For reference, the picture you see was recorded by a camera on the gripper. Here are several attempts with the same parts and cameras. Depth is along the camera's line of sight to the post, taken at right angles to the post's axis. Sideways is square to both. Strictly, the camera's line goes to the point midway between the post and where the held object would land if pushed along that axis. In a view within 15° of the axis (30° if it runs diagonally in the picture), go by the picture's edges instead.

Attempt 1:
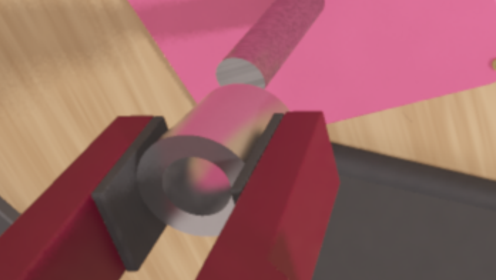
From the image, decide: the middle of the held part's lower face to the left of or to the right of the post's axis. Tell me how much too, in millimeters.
Right, 6.5 mm

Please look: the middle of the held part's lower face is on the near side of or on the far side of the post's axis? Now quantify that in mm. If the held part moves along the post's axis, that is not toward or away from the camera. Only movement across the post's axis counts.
Near side, 7.2 mm

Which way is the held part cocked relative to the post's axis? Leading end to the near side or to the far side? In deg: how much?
Far side, 9°
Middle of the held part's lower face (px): (247, 129)
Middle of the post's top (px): (240, 79)

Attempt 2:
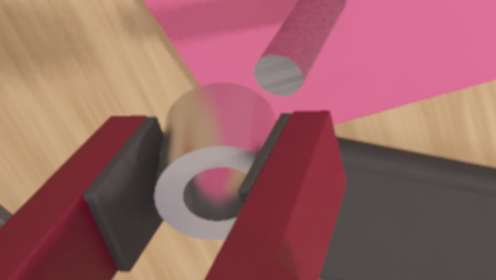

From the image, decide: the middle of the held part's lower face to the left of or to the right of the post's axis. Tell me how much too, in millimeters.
Left, 3.7 mm

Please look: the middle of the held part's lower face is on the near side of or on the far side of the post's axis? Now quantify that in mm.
Near side, 0.3 mm

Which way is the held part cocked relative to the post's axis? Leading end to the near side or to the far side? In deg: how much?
Far side, 13°
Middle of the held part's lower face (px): (222, 126)
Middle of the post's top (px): (278, 76)

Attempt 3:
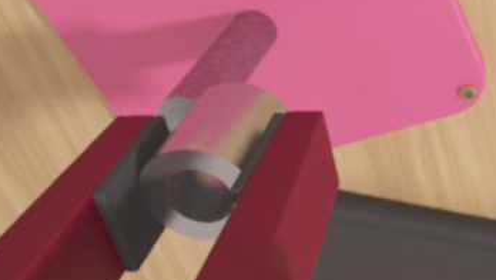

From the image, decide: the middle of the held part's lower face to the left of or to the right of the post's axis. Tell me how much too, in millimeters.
Right, 9.0 mm

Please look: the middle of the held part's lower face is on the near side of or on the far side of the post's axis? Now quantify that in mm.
Near side, 9.6 mm

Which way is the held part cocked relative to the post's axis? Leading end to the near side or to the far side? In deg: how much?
0°
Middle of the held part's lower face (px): (246, 124)
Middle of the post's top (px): (185, 119)

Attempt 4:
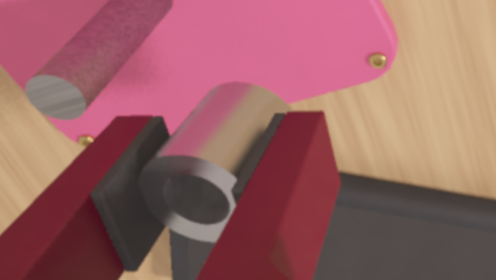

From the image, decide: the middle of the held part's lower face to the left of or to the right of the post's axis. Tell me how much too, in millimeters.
Right, 28.3 mm
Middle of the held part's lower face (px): (252, 123)
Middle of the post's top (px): (55, 98)

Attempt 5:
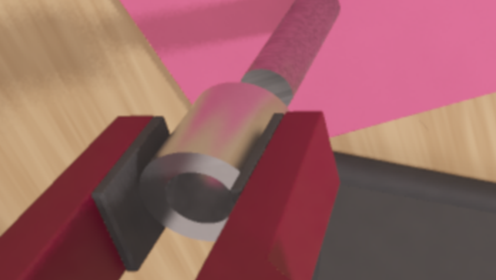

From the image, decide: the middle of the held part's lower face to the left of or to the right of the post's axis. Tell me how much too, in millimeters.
0.0 mm

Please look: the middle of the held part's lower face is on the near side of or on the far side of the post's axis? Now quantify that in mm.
0.0 mm

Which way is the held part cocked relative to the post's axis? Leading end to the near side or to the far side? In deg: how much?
0°
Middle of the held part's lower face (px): (245, 124)
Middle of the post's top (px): (266, 91)

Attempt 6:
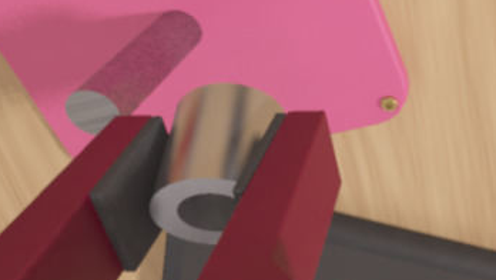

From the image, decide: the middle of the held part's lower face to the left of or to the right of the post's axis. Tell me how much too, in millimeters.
Right, 18.2 mm

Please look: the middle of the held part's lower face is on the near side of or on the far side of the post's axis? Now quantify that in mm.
Near side, 23.5 mm

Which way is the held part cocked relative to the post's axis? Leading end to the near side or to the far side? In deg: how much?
Near side, 7°
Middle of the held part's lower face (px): (232, 117)
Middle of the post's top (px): (92, 113)

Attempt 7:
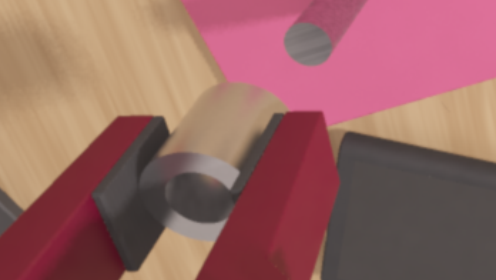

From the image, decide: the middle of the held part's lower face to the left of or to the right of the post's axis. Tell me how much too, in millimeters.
Left, 0.2 mm

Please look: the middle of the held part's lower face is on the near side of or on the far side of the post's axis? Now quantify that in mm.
Far side, 5.4 mm

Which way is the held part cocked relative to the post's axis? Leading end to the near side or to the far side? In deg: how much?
Near side, 4°
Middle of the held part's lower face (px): (245, 124)
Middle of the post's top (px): (307, 44)

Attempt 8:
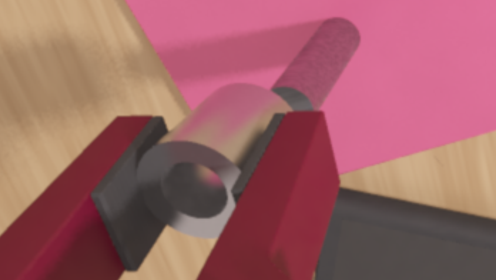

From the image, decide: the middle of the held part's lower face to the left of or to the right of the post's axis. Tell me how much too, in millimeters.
Left, 3.2 mm

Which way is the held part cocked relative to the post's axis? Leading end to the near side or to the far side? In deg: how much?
Near side, 3°
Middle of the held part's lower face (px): (252, 127)
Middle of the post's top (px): (287, 109)
